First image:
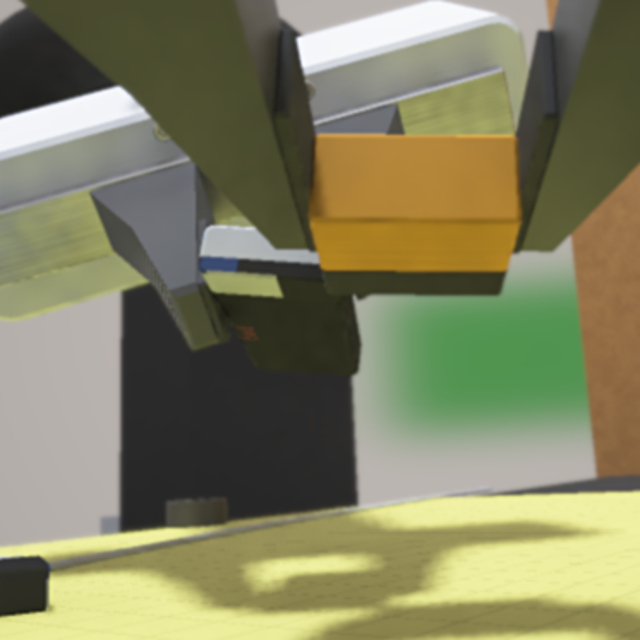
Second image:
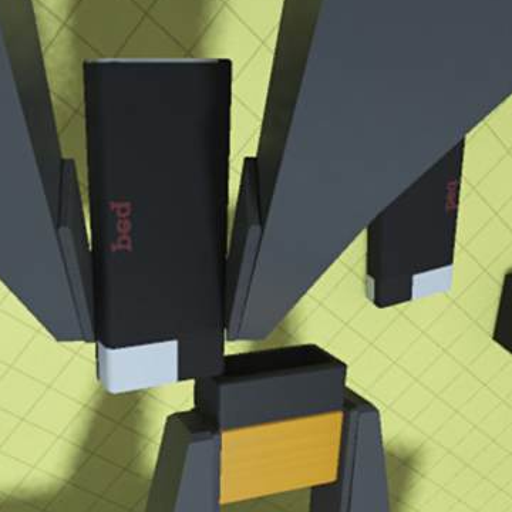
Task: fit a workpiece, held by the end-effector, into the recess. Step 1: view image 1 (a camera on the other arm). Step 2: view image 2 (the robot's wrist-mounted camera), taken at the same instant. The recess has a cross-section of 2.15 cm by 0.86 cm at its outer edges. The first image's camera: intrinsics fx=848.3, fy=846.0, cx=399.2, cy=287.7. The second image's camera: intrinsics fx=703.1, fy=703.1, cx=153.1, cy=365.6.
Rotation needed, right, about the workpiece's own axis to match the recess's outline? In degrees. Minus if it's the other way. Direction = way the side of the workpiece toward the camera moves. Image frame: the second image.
-3.8

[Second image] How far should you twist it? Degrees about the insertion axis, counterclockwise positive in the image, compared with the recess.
-3.8

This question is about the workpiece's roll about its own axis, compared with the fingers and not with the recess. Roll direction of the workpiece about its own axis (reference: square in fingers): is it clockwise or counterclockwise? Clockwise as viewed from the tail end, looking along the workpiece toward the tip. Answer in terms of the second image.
counterclockwise

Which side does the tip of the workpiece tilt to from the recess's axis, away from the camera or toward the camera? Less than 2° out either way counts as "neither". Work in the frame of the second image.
neither

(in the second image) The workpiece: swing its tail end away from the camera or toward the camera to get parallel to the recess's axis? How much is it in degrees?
0.3° toward

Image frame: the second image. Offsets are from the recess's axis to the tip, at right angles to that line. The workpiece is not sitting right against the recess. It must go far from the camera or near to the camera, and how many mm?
Far from the camera, by 9.4 mm.

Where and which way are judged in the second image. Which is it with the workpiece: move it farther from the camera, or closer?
Move it farther from the camera, 9.4 mm.
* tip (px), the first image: x=270, y=252
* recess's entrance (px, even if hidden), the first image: x=414, y=258
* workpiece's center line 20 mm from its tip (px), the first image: x=289, y=301
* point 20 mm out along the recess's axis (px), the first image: x=413, y=306
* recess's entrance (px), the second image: x=270, y=361
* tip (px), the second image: x=160, y=376
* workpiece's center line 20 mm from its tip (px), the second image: x=159, y=258
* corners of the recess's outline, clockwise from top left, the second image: x=205, y=360, x=310, y=345, x=335, y=361, x=224, y=378
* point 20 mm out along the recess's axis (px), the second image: x=276, y=250
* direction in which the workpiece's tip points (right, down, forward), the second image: [0.01, 0.93, 0.37]
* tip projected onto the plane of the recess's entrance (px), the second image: x=160, y=379
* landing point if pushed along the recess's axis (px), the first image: x=270, y=250

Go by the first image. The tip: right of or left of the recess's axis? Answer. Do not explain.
left
